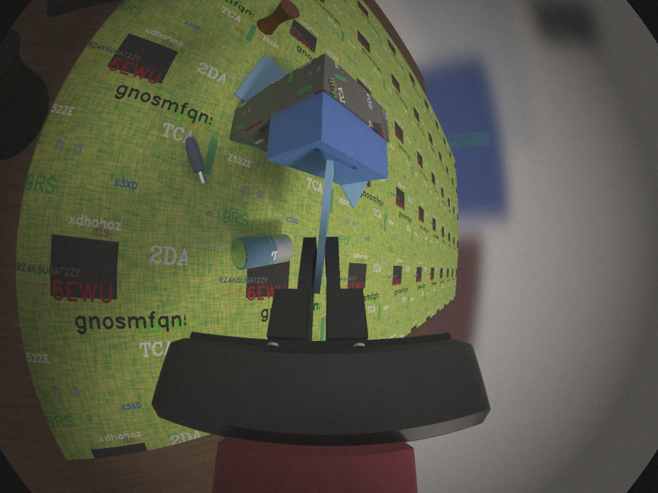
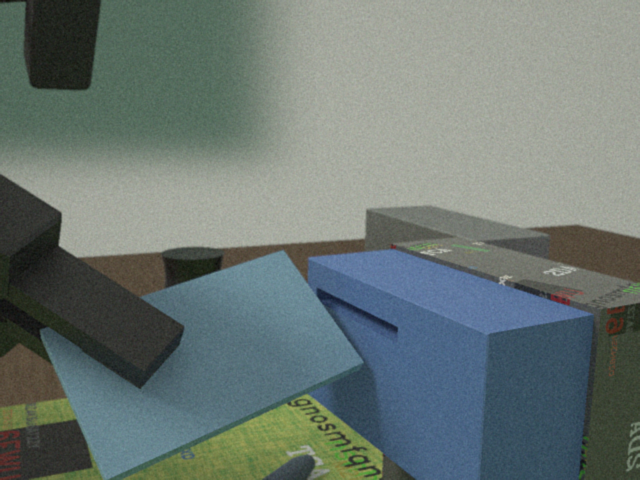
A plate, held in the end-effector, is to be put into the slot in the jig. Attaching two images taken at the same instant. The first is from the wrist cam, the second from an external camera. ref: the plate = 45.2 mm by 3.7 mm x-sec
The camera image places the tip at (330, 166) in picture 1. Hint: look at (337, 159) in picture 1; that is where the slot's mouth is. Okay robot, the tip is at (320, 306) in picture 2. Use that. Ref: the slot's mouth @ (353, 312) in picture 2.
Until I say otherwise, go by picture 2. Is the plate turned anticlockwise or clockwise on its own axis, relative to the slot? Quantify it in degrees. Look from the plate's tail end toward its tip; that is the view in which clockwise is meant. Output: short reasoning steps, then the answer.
Across its tip, its midline runs from (282, 253) to (362, 365)
Matched to the slot, that would run from (281, 290) to (366, 326)
So it's rolled about 37° clockwise
Final answer: Clockwise, 37°

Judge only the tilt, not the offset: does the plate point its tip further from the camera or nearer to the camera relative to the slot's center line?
Further

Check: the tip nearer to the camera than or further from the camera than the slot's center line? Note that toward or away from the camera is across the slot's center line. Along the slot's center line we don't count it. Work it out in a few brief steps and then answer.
Picture 2: tip at (320, 306), slot at (353, 312)
Picture 1: tip at (330, 166), slot at (337, 159)
Let g be the gap along the axis, d the offset away from picture 2's camera, and s the offset downward in picture 2
s ≈ -3.1 mm
In picture 2 it looks 9.5 mm out along the axis: 0.86 g + 0.5 d = 9.5
In picture 1 it looks -3.9 mm across the axis (right is positive): -0.82 d - 0.57 s = -3.9
Solving: g = 7.0 mm, d = 6.9 mm
Final answer: Further
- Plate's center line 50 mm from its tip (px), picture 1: (322, 244)
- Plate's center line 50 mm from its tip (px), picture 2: (166, 366)
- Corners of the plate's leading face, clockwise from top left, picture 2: (283, 249), (364, 362), (360, 369), (281, 257)
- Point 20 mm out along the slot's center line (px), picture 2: (292, 321)
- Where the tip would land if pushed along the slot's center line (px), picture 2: (340, 304)
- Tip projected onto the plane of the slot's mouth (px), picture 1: (330, 156)
